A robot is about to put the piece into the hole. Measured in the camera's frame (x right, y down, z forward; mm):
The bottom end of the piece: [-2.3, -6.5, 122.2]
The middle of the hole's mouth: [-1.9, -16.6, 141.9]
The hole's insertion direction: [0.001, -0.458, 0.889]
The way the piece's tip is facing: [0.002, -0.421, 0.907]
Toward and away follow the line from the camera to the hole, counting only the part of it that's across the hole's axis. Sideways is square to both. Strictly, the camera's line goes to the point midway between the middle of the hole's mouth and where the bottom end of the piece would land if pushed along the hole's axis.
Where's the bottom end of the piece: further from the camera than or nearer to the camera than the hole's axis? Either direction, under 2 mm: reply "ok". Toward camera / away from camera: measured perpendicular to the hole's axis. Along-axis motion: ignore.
ok
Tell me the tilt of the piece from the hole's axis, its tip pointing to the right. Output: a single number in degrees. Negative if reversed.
0
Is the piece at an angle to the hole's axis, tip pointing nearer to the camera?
No
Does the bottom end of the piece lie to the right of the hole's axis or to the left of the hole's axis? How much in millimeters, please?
Left, 0.4 mm
